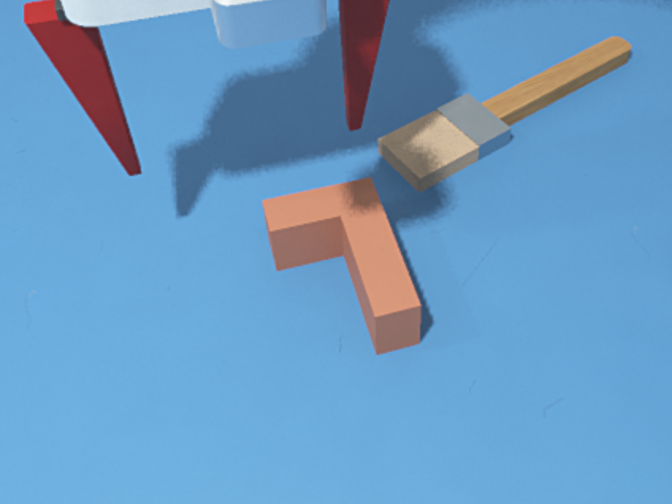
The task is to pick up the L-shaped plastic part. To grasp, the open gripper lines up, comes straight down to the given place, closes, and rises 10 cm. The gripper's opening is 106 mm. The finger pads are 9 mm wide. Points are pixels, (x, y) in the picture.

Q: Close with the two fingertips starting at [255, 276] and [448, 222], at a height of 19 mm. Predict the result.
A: It's held firmly, and lifts cleanly.
